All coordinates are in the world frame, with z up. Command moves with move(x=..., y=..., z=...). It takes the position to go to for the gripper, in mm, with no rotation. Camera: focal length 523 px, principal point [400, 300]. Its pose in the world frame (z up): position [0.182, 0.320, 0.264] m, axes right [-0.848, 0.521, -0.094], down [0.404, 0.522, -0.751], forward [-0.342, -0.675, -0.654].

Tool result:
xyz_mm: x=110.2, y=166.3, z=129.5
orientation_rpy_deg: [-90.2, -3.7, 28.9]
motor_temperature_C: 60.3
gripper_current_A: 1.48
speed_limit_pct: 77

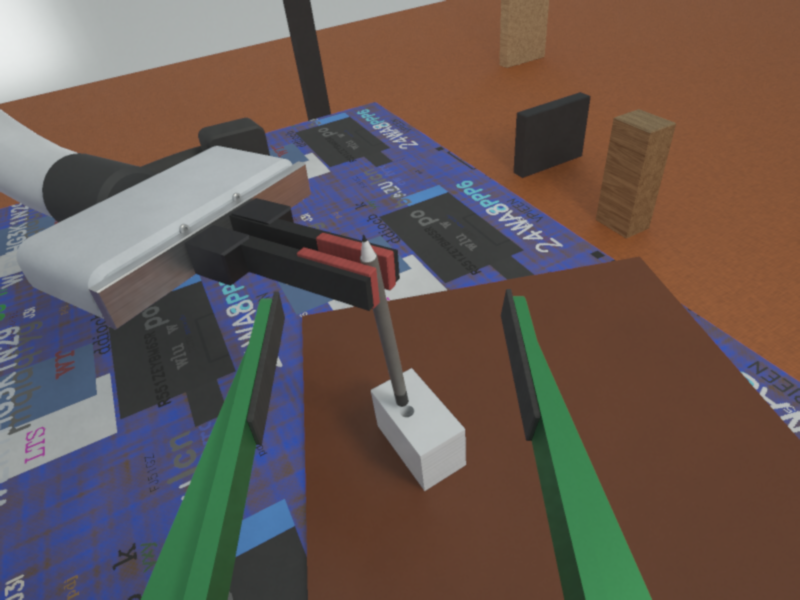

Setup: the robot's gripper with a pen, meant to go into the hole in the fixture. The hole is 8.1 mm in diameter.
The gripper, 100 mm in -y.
move(x=110.2, y=66.3, z=129.5)
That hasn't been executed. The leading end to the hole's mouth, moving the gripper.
move(x=110.5, y=170.7, z=126.6)
